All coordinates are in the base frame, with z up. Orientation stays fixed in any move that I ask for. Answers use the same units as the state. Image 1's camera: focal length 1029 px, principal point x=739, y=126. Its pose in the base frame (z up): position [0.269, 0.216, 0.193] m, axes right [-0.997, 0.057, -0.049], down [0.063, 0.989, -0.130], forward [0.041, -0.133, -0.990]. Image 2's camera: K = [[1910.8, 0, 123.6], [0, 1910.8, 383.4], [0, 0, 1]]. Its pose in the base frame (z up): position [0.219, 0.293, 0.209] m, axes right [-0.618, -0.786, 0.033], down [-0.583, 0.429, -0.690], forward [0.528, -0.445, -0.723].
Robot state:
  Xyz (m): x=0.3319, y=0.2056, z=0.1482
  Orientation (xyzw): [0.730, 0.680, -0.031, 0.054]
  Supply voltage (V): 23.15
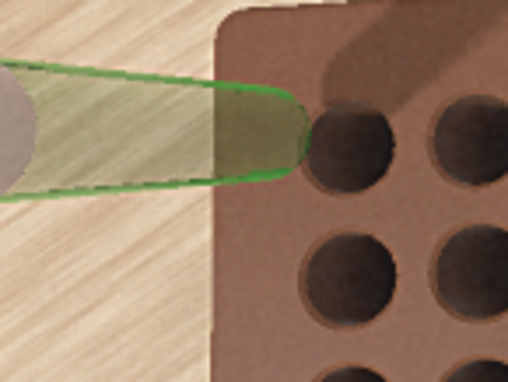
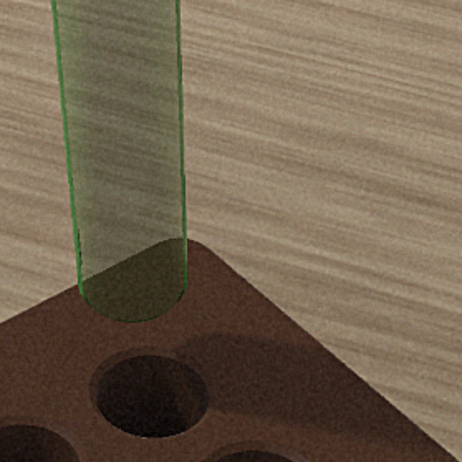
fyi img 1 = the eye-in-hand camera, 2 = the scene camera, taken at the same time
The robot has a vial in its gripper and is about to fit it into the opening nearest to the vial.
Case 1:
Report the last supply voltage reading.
23.15 V

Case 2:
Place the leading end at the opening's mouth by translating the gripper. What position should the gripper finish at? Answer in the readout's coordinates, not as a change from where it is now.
x=0.3268, y=0.2063, z=0.1362
